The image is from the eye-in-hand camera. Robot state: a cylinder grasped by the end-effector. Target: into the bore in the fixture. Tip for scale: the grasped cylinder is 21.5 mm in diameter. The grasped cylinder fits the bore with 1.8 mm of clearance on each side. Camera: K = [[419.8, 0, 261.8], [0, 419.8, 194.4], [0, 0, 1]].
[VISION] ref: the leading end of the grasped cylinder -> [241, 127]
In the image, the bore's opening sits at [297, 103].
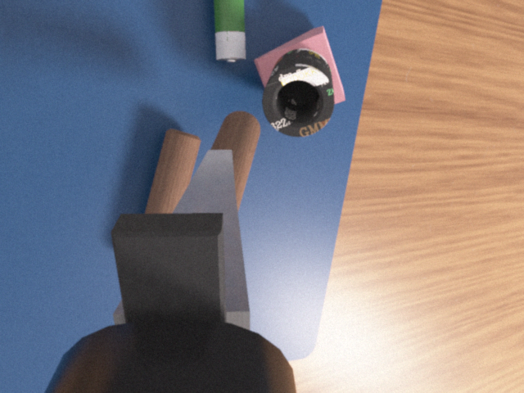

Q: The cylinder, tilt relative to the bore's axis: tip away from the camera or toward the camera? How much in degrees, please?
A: 6.9 degrees toward
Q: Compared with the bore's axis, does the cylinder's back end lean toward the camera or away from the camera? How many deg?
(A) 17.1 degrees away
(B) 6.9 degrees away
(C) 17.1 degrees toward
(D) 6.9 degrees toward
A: B
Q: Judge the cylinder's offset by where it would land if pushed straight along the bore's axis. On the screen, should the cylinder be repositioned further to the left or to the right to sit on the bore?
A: It should be repositioned further to the right.
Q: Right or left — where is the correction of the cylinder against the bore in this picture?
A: Right
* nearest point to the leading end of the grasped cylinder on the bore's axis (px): [297, 109]
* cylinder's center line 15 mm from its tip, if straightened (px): [237, 136]
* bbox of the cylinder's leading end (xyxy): [226, 112, 257, 140]
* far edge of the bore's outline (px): [290, 123]
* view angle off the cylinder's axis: 28.5 degrees
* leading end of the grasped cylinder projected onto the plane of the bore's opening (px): [245, 120]
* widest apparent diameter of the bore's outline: 45 px
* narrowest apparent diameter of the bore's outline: 43 px
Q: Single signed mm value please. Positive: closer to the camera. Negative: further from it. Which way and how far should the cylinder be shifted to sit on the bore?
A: 19.5
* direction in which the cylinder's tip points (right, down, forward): [0.13, -0.58, 0.80]
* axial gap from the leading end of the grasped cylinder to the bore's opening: 11.3 mm
